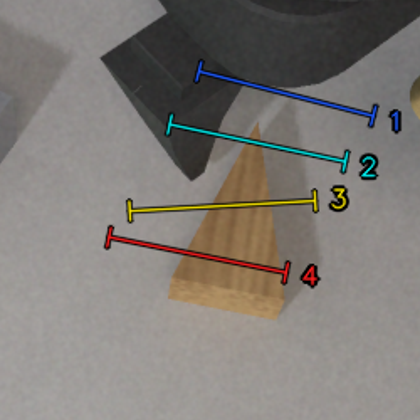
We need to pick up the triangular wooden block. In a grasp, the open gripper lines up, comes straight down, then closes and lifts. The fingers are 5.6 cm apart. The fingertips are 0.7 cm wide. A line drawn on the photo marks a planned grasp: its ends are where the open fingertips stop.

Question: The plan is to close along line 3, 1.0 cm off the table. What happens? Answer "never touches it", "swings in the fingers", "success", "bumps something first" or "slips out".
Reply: success
